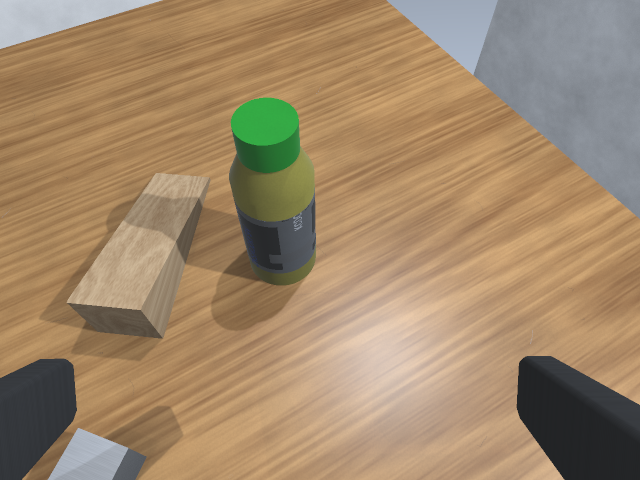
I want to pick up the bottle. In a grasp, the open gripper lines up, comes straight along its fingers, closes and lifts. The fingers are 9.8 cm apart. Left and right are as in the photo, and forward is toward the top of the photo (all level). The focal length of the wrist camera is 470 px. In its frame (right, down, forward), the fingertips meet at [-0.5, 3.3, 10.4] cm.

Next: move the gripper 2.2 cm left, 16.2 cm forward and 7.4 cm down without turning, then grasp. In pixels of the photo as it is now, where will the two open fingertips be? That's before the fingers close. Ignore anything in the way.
[178, 121] and [360, 120]

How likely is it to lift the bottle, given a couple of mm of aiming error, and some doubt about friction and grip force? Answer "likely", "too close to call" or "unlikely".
likely
